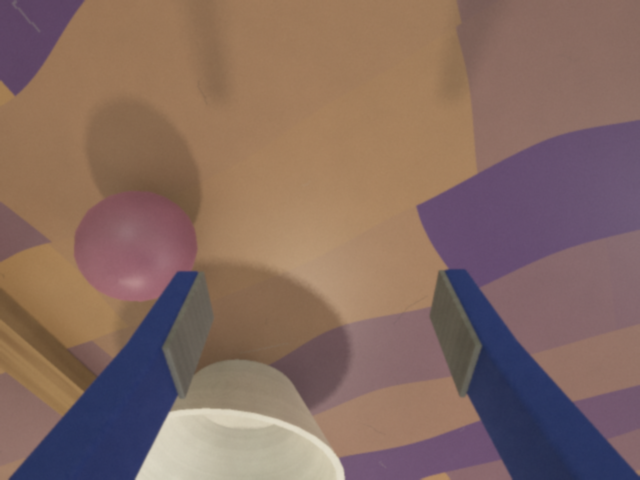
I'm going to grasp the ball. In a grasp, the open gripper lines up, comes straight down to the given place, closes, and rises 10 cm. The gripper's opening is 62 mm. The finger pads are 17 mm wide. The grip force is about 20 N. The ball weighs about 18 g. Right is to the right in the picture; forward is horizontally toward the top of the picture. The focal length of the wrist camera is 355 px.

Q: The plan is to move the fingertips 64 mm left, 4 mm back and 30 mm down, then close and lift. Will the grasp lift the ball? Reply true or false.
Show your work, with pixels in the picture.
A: Open fingertips: [55, 249] and [229, 248]
Their height above the table: 20 mm
Way in: clear.
The fingers overlap it by 19 mm from their tips.
Width at the pads: 38 mm
Once gripped, the pads press on it about 5° from head-on.
Weight: about 18 g
Center of mass: [139, 245], 1 mm horizontally from the middle of where it's gripped
The pads can hold that.
Answer: true

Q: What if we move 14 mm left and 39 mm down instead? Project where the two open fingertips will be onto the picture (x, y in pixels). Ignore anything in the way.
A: [199, 227] and [367, 225]

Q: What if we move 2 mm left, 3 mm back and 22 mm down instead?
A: [222, 259] and [408, 257]

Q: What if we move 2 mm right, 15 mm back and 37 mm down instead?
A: [246, 262] and [406, 261]

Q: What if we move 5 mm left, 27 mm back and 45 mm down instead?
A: [234, 275] and [381, 274]
